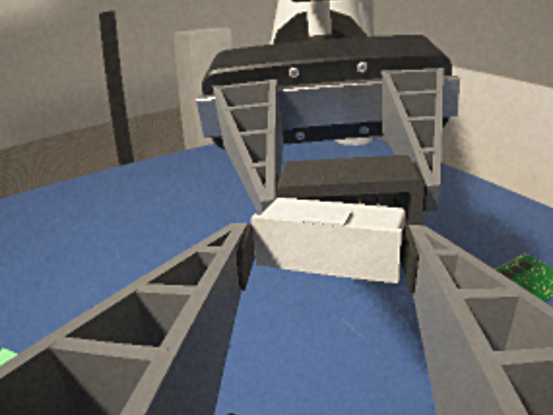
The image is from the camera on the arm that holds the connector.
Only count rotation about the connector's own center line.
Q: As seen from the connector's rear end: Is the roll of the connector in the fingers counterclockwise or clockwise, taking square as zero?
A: counterclockwise
